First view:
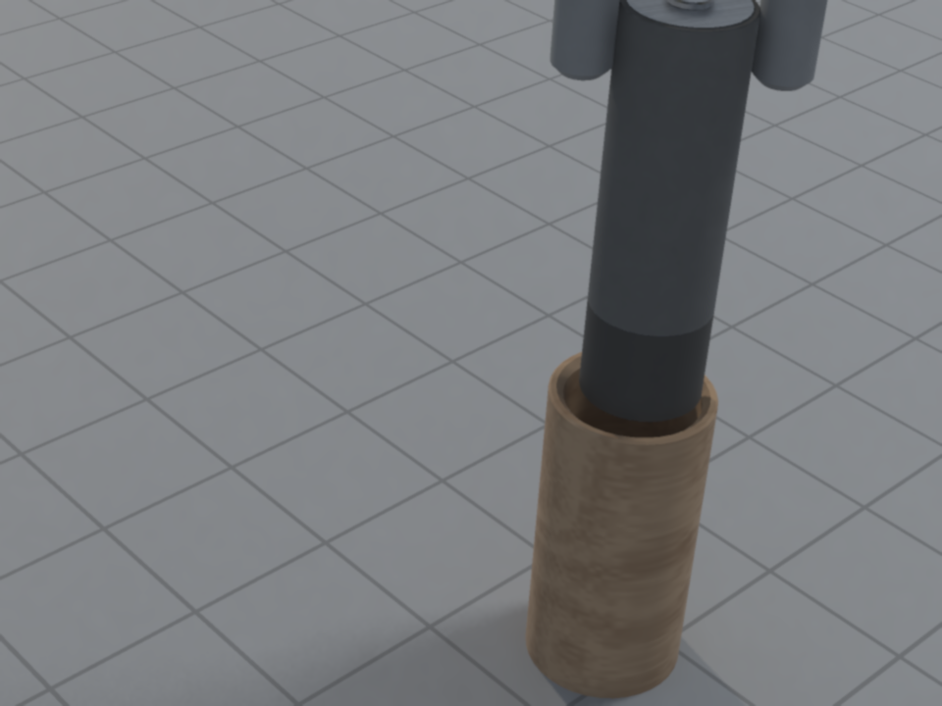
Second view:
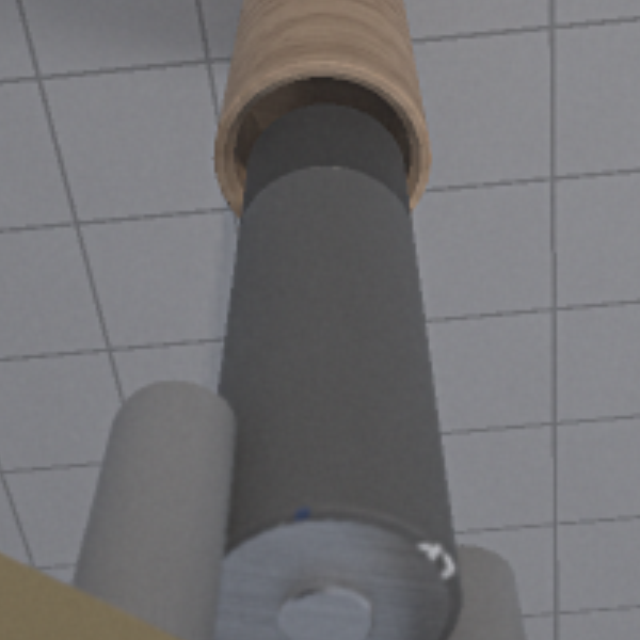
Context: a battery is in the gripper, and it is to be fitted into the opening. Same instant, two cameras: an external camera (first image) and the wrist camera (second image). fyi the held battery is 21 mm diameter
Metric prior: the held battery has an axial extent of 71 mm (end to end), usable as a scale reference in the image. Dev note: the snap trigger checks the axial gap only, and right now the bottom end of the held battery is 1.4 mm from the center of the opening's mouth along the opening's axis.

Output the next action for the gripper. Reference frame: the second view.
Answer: It's lined up and straight, so push it straight in.
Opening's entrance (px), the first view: x=633, y=391
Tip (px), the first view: x=640, y=386
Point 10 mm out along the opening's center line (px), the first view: x=639, y=342
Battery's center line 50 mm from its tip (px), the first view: x=674, y=123
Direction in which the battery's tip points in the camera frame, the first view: [-0.05, 0.83, 0.56]
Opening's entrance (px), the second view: x=322, y=163
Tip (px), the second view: x=326, y=174
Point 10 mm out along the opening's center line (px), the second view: x=322, y=200
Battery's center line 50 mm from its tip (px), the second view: x=326, y=431
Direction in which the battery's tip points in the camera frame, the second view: [-0.02, -0.49, 0.87]
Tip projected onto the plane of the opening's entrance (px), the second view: x=326, y=169
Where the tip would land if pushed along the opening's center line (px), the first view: x=639, y=393
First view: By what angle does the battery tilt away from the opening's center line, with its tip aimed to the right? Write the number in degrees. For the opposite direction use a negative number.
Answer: 0
